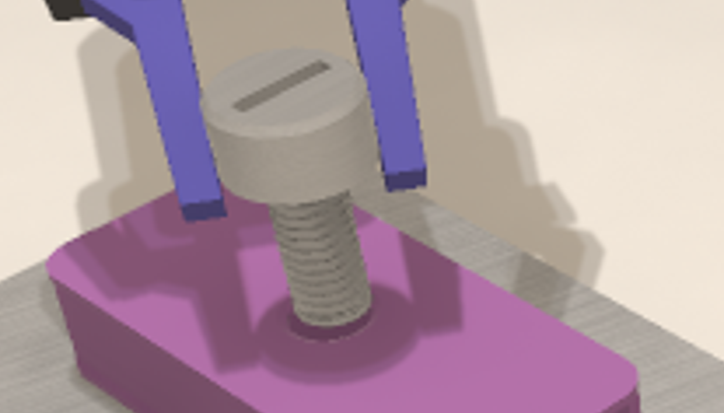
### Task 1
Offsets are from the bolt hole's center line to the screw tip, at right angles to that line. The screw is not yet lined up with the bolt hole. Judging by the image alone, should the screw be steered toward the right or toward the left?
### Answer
Toward the left

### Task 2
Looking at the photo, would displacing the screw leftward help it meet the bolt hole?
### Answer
Yes
